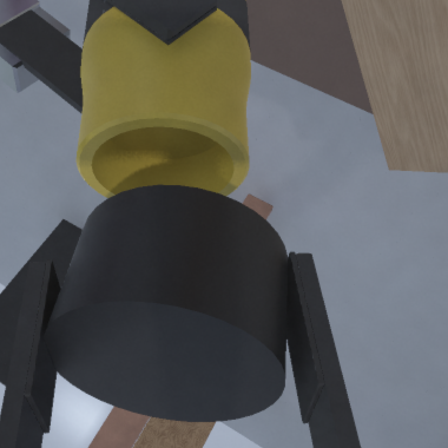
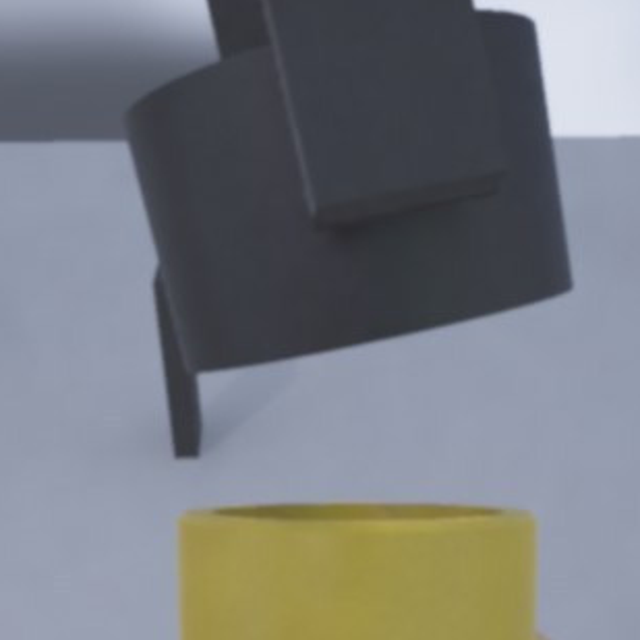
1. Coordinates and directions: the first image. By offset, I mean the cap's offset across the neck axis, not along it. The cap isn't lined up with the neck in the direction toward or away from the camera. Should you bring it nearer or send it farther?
Nearer
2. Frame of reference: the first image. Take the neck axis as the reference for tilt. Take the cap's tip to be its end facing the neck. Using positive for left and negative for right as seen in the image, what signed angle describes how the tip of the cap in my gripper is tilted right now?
-8°
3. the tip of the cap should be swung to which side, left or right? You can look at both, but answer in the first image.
left
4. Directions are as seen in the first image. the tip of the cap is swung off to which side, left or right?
right
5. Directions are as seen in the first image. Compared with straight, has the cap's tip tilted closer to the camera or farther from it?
Farther from the camera.
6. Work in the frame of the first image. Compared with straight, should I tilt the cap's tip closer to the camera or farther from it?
Closer to the camera.
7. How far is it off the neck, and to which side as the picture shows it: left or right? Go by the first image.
5.4 mm to the right
